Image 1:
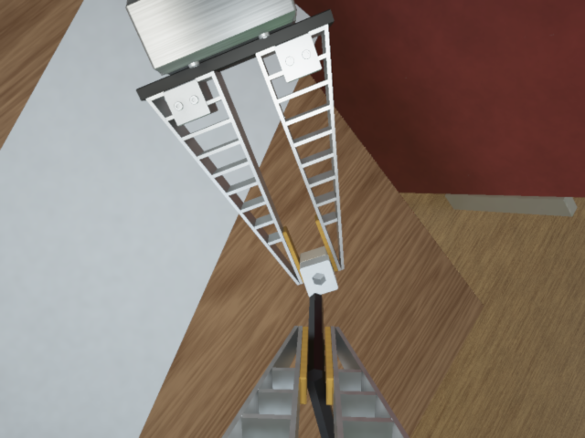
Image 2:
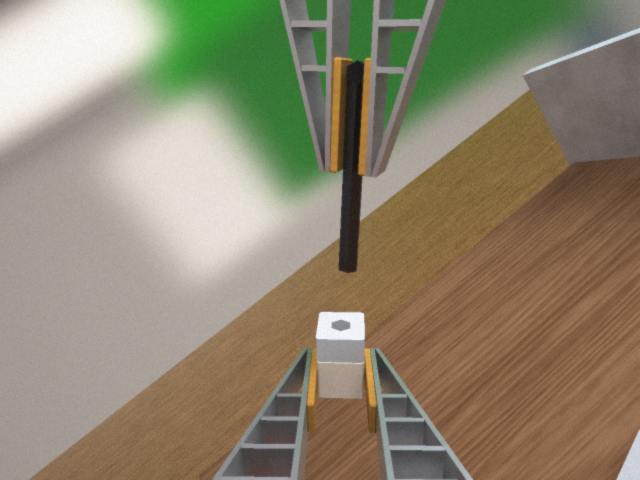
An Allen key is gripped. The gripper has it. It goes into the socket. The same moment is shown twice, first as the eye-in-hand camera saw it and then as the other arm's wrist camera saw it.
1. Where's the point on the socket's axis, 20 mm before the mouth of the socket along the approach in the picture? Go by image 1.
(320, 295)
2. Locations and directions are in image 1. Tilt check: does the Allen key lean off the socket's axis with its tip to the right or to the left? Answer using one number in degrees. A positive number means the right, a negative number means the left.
3
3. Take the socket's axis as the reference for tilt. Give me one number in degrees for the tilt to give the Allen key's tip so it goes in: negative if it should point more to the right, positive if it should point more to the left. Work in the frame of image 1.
+3°
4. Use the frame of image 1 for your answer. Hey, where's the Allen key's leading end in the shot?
(316, 298)
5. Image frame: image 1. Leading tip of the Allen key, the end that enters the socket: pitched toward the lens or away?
Toward the lens
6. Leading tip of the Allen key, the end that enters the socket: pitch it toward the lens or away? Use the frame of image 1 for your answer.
Away
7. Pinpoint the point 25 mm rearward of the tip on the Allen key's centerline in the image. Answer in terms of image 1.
(316, 326)
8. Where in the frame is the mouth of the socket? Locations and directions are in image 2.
(340, 325)
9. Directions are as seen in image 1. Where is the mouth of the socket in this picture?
(319, 279)
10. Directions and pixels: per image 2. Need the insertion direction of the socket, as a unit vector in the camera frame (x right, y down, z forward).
[0.03, 0.93, 0.37]
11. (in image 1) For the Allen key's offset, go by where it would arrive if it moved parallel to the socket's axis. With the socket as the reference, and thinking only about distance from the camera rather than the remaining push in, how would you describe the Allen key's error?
Further from the camera than the target
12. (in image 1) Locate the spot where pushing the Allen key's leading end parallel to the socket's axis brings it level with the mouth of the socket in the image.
(314, 281)
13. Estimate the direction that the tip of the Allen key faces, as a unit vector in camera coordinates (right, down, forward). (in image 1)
[0.06, -0.29, 0.96]
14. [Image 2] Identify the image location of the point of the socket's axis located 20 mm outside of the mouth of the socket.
(340, 273)
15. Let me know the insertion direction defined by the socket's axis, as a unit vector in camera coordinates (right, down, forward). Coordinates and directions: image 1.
[0.02, -0.25, 0.97]
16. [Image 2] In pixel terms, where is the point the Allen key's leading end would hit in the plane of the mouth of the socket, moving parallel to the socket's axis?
(348, 324)
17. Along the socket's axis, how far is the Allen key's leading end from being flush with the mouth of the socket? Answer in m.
0.021 m
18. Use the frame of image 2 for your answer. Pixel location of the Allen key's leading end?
(347, 269)
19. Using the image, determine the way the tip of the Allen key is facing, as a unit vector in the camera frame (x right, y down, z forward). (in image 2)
[-0.03, 0.94, 0.35]
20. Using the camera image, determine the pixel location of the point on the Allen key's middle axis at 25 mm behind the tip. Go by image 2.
(351, 195)
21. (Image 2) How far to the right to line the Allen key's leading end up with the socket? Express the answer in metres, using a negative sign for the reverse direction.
-0.002
